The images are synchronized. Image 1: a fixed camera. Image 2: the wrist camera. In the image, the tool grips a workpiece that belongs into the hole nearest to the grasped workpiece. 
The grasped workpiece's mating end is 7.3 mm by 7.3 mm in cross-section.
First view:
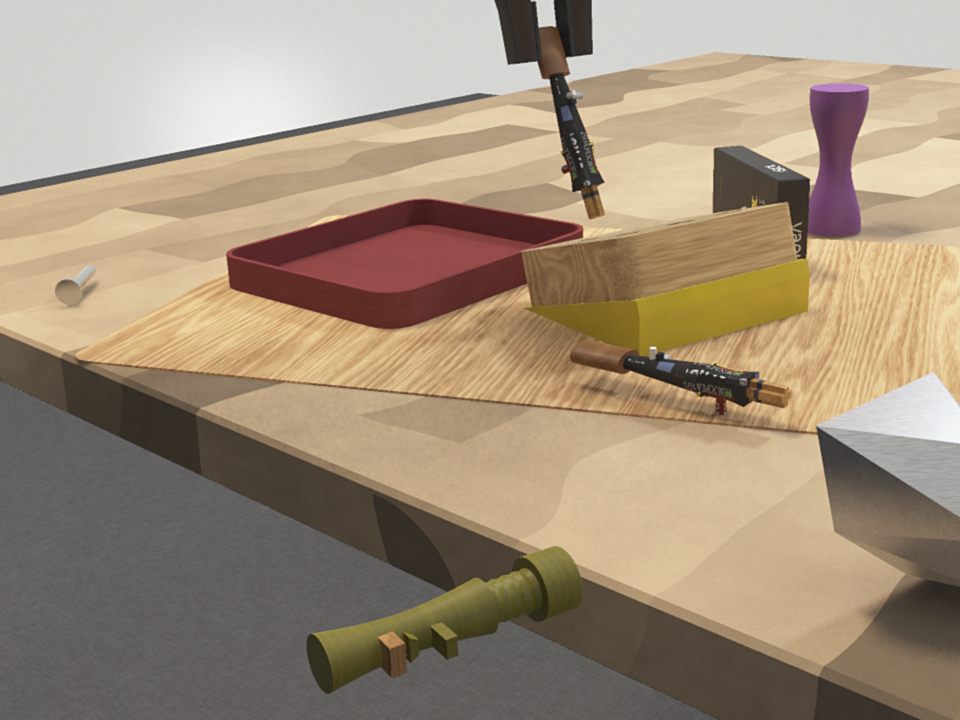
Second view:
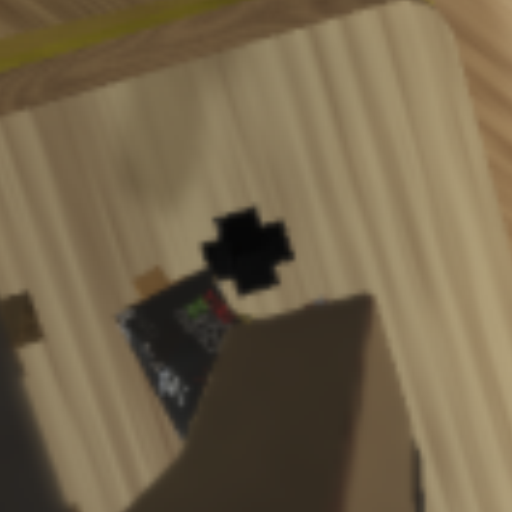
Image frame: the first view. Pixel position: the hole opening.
[588, 239]
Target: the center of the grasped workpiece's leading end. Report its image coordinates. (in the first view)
[597, 216]
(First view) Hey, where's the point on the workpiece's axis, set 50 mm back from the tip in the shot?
[564, 105]
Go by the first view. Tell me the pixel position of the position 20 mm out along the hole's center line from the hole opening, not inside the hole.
[580, 193]
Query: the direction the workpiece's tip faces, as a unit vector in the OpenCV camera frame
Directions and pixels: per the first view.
[0.27, 0.96, -0.05]
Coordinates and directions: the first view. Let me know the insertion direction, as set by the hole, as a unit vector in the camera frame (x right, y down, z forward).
[0.19, 0.98, 0.11]
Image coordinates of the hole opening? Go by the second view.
[247, 251]
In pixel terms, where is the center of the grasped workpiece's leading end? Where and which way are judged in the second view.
[160, 303]
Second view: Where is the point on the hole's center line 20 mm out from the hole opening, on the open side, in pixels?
[260, 313]
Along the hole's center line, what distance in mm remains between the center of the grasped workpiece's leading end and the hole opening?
9.0 mm
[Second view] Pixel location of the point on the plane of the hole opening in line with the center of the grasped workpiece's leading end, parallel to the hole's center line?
[158, 276]
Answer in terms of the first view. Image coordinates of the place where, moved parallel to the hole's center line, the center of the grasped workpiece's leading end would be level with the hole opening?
[600, 237]
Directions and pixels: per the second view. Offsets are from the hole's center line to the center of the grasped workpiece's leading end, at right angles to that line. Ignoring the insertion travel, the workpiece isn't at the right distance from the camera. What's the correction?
Bring it closer to the camera.
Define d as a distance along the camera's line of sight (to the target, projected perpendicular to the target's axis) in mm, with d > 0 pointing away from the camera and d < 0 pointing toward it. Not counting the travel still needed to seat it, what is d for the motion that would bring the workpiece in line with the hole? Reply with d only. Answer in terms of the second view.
-1.3
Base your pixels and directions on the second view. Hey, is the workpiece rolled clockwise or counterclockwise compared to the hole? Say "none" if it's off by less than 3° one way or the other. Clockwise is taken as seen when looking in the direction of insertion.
Counterclockwise
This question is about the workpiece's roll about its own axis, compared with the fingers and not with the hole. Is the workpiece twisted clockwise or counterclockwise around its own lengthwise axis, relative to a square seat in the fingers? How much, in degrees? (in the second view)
Counterclockwise, 9°
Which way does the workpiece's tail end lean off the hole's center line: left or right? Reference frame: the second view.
Right
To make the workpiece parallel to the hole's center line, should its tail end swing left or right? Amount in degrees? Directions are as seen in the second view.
Left, 10°
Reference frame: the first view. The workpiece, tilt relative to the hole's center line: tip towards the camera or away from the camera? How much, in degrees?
Towards, 9°
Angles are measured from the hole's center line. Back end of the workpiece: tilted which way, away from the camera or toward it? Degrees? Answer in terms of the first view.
Away from the camera, 9°
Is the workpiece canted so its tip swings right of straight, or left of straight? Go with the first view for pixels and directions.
Right
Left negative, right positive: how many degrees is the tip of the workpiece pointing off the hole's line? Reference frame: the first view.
6°
